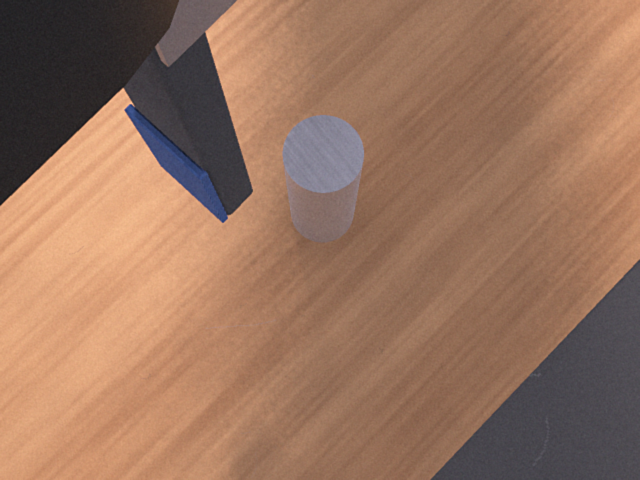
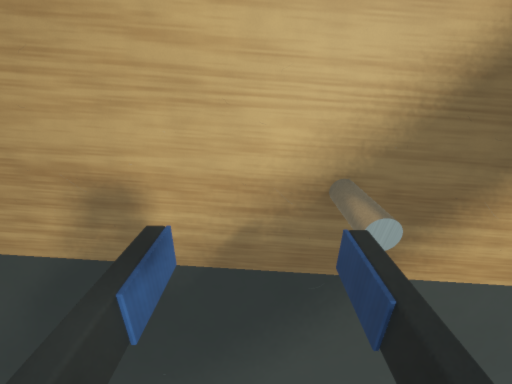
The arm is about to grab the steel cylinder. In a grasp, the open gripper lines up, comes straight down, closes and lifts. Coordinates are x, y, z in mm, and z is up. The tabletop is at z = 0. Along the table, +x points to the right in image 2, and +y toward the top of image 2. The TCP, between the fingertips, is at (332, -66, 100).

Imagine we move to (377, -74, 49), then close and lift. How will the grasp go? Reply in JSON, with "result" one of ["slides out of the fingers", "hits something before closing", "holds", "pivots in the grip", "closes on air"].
{"result": "hits something before closing"}
